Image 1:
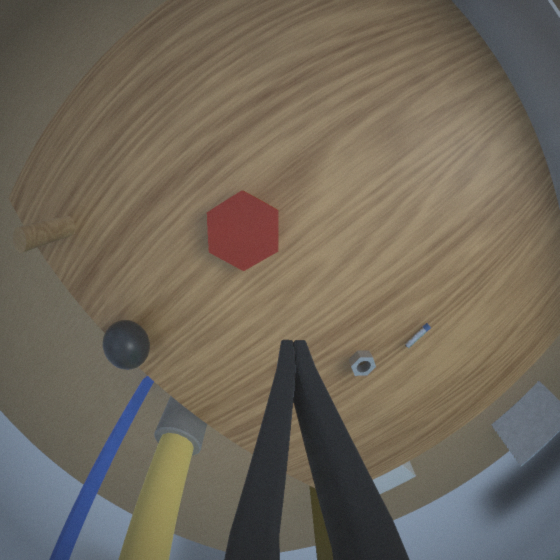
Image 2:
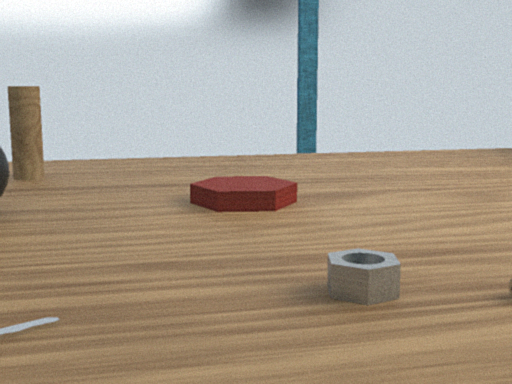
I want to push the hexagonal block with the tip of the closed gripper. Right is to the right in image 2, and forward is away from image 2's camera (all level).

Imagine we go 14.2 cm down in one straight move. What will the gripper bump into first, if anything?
Nothing
